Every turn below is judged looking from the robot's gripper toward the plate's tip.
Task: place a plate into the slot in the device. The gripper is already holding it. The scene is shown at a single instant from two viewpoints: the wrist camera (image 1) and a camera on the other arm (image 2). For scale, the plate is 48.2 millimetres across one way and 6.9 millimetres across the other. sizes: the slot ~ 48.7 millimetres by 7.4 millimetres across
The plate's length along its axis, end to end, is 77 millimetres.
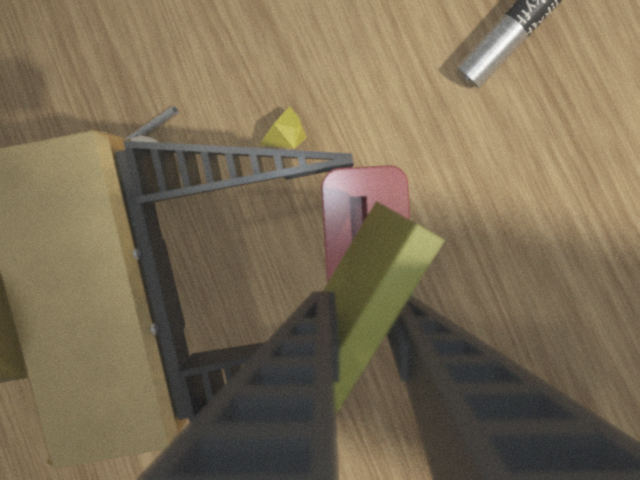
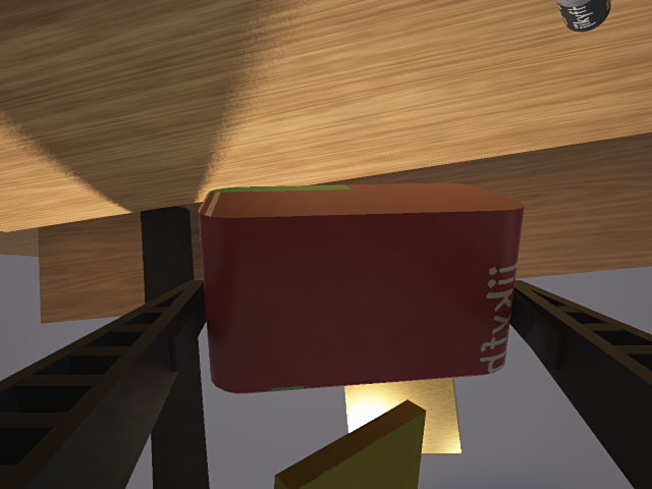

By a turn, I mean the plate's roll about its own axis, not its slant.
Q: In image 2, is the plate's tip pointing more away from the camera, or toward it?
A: Toward
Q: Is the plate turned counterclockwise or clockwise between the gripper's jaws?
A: Clockwise
